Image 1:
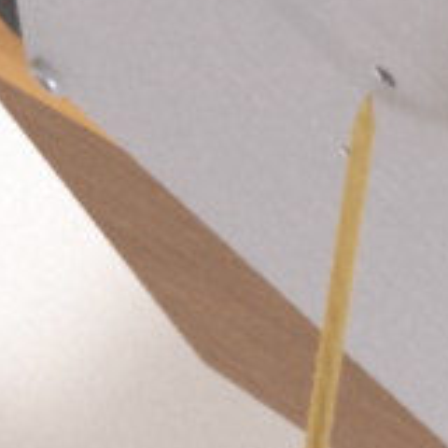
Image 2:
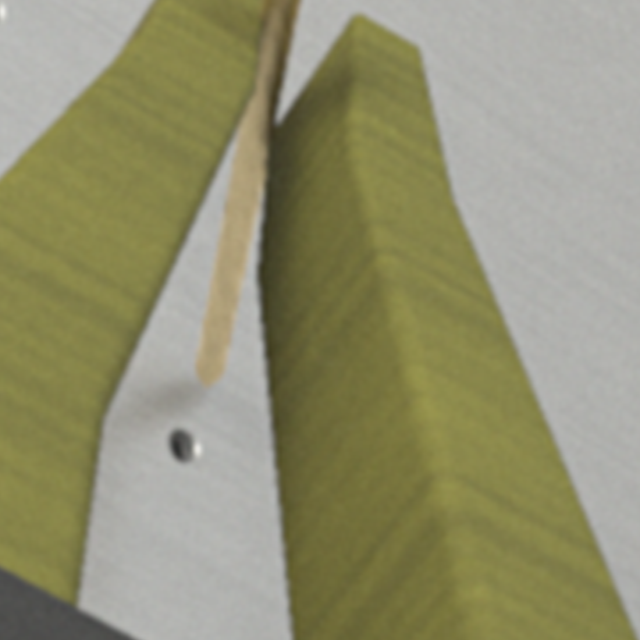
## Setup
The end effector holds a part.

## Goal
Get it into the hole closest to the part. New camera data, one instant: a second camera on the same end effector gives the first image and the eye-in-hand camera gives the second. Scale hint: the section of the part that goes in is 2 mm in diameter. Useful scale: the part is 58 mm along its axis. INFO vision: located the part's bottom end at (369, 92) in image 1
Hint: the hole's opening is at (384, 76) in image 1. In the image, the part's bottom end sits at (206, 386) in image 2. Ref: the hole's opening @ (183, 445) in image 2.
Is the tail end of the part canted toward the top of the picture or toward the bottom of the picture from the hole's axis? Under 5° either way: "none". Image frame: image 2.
Up
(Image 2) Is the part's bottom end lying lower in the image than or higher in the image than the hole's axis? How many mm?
Higher, 2.9 mm
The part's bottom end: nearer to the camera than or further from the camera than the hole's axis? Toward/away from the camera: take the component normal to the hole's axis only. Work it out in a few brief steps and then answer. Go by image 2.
Image 2: tip at (206, 386), hole at (183, 445)
Image 1: tip at (369, 92), hole at (384, 76)
Let g be the gap along the axis, d the offset away from image 2's camera, and s the offset downward in image 2
s ≈ -2.9 mm
In image 2 it looks 3.1 mm out along the axis: 0.67 g + 0.74 d + 0.01 s = 3.1
In image 1 it looks 1.9 mm out along the axis: 0.95 g + 0.26 d - 0.19 s = 1.9
Solving: g = 0.3 mm, d = 3.9 mm
Answer: Further
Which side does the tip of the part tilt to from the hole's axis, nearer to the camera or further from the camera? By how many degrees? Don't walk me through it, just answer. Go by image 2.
Further, 29°
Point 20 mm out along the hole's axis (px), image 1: (226, 250)
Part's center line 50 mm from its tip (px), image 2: (279, 10)
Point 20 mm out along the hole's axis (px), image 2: (380, 352)
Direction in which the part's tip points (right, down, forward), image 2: [-0.04, 0.43, 0.90]
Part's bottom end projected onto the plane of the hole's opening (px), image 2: (204, 387)
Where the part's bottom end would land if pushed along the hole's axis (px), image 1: (371, 90)
